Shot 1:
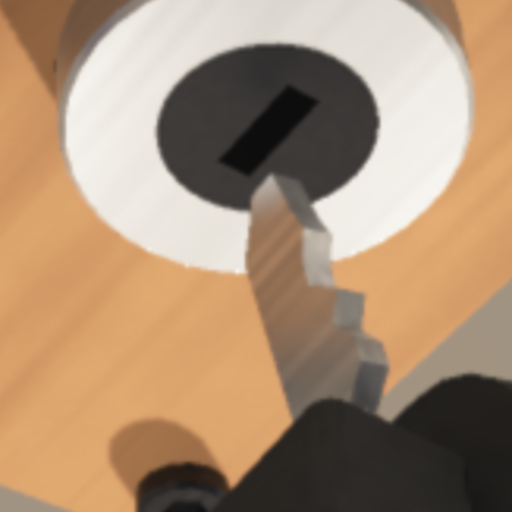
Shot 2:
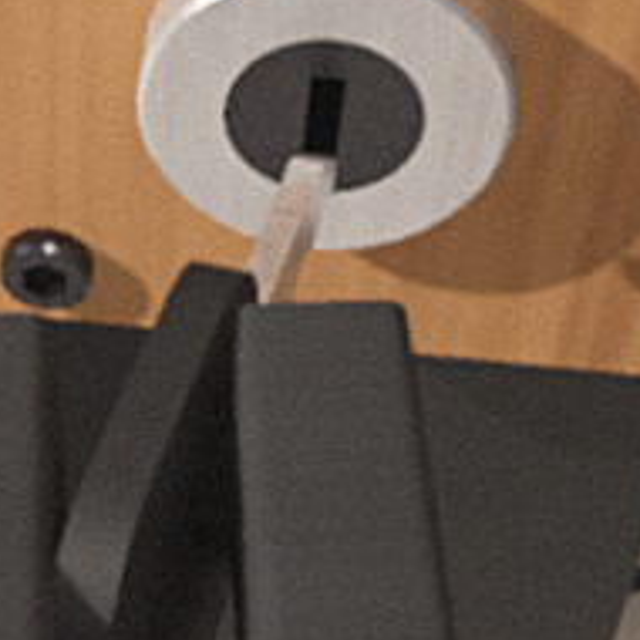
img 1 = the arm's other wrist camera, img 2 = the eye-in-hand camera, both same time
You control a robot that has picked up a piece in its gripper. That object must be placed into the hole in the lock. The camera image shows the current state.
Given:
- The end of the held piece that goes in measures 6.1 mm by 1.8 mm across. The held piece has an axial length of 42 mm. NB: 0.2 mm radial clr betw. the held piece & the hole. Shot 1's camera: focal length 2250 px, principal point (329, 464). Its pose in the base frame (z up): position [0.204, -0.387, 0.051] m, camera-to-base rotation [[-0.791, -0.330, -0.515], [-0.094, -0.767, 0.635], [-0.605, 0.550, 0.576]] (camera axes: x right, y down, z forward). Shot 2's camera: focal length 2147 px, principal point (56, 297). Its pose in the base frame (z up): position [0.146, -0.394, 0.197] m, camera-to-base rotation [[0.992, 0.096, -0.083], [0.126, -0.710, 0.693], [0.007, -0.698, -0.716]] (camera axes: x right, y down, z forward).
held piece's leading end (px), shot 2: (319, 168)
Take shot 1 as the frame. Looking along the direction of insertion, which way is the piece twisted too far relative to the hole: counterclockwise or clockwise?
counterclockwise
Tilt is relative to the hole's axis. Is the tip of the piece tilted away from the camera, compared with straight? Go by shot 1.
No
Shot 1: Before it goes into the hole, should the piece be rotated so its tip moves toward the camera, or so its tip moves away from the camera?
It should be rotated so its tip moves away from the camera.
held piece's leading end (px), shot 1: (276, 188)
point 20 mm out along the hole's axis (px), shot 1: (299, 409)
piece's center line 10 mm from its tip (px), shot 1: (324, 338)
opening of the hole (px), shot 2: (323, 118)
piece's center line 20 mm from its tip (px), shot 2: (221, 408)
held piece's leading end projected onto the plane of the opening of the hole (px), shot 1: (269, 131)
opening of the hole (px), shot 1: (268, 131)
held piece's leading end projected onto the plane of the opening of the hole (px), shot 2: (322, 118)
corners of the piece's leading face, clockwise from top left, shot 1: (271, 173), (299, 180), (280, 202), (252, 195)
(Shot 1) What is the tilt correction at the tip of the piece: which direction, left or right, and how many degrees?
Right, 9°
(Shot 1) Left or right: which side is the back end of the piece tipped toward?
Right
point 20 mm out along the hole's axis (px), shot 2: (308, 361)
